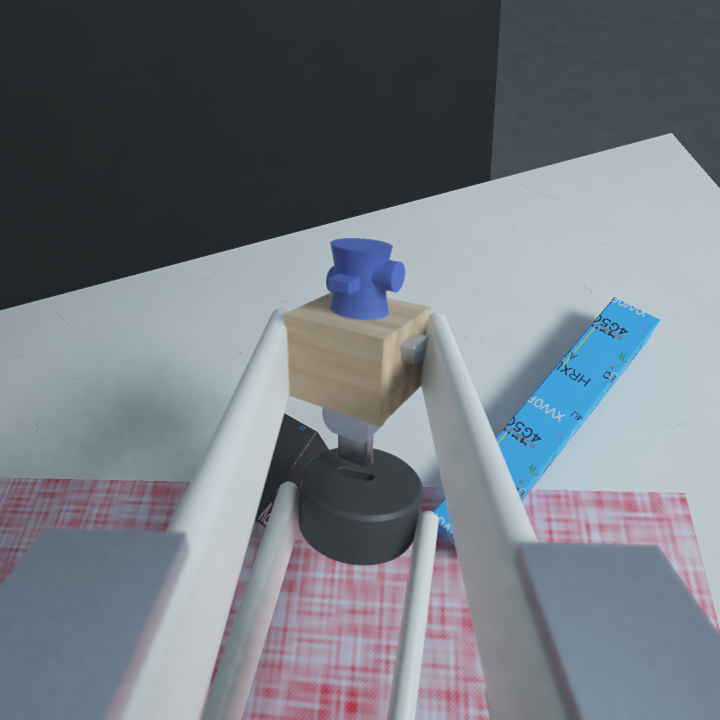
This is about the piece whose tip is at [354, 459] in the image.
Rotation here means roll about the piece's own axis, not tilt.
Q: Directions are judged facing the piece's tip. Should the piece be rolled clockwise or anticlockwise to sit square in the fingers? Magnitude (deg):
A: clockwise, 30.2 degrees
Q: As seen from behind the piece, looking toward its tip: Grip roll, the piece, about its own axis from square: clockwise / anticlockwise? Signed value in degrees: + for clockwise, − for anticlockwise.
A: 30.2
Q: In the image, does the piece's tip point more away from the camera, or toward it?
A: away
